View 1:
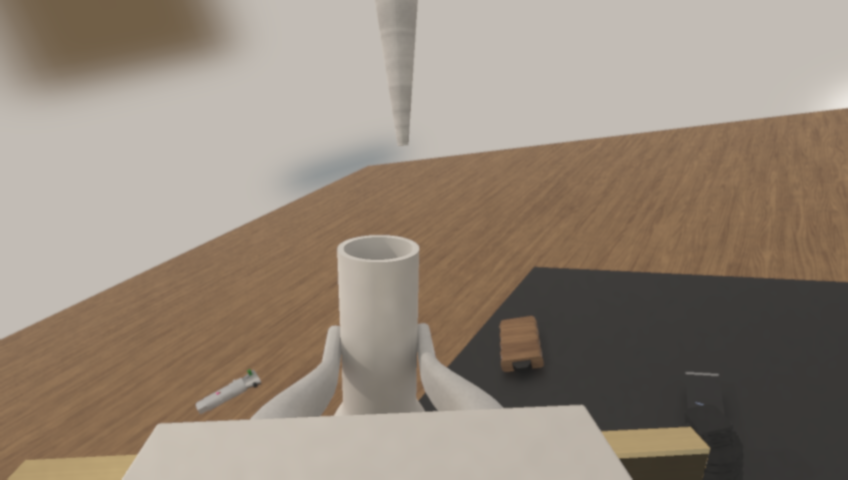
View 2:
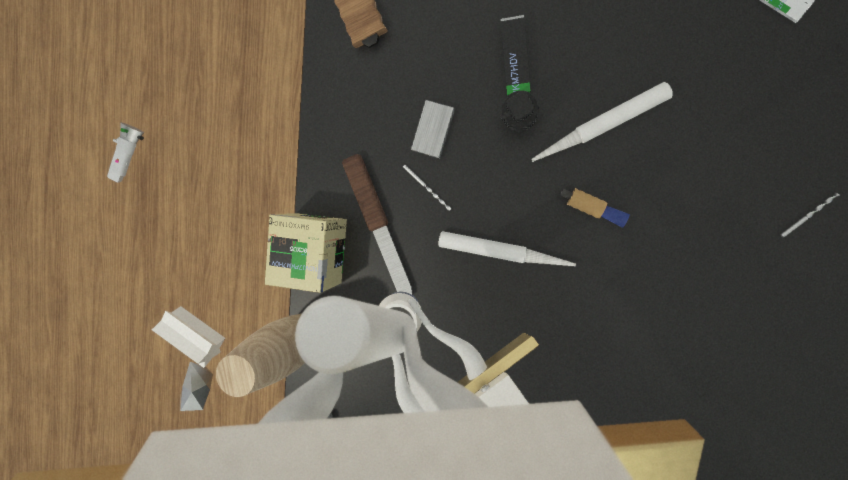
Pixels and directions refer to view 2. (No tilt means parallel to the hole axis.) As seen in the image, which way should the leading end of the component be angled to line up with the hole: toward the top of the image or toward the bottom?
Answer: top
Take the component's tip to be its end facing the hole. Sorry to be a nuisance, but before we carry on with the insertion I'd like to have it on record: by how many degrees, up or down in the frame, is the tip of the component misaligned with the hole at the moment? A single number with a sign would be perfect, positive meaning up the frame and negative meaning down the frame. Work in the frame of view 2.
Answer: -6°
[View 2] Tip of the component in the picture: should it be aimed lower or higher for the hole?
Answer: higher
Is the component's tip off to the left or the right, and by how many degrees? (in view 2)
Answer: The right, 7°
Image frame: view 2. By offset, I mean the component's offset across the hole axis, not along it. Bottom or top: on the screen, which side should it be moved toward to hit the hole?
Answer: top
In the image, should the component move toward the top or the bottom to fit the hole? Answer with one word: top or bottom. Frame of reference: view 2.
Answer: top
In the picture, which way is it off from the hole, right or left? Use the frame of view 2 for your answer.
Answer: right
